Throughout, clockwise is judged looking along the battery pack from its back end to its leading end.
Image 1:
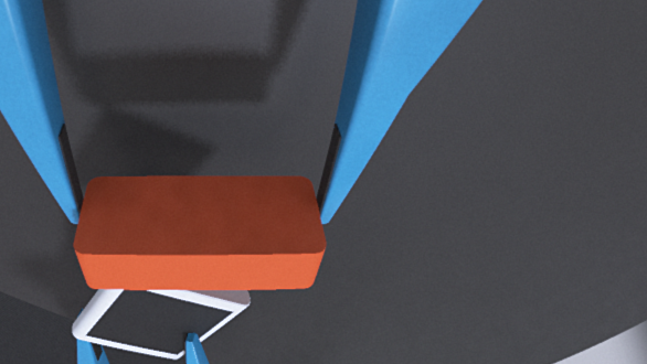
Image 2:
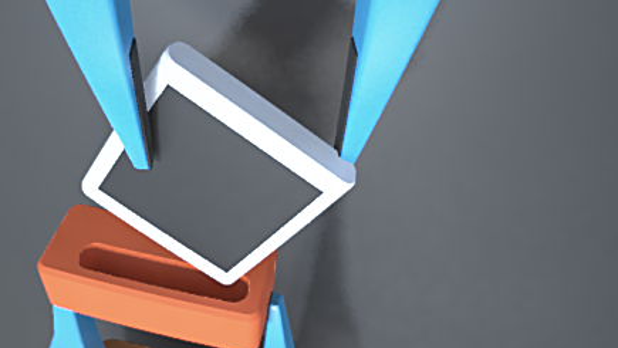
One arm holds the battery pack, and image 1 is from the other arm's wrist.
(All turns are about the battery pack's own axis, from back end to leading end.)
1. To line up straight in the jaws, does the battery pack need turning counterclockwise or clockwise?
counterclockwise
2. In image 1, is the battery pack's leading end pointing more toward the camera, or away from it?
toward
